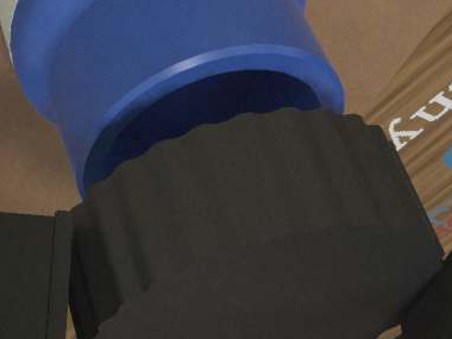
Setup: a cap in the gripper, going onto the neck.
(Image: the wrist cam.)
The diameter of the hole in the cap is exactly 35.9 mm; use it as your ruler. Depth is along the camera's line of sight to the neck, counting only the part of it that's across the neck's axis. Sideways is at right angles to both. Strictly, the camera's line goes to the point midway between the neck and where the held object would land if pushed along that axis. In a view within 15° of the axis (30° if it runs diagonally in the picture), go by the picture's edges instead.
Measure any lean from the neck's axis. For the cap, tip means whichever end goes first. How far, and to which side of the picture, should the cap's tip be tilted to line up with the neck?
3° to the left
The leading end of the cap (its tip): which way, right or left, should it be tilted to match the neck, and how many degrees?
Left, 3°
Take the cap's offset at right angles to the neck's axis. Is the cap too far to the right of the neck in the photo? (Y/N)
N
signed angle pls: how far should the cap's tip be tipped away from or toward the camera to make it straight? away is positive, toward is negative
+4°
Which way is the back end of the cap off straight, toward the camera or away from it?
Away from the camera, by 4°.
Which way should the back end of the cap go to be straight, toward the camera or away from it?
Toward the camera, by 4°.
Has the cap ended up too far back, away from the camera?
No
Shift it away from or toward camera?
Away
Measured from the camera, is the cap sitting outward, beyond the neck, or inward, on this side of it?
Inward
